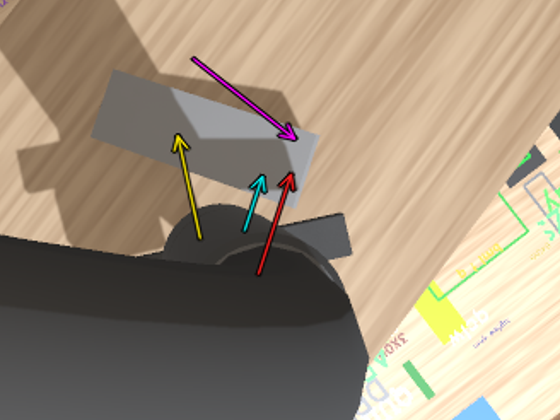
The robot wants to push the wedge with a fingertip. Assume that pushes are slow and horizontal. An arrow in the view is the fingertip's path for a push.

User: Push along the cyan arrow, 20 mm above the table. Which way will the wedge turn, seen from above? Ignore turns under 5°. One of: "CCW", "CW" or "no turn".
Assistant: CCW

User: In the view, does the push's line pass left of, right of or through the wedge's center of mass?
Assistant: Right of it

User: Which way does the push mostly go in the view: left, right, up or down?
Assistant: up

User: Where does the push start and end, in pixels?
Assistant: From (244, 230) to (262, 176)
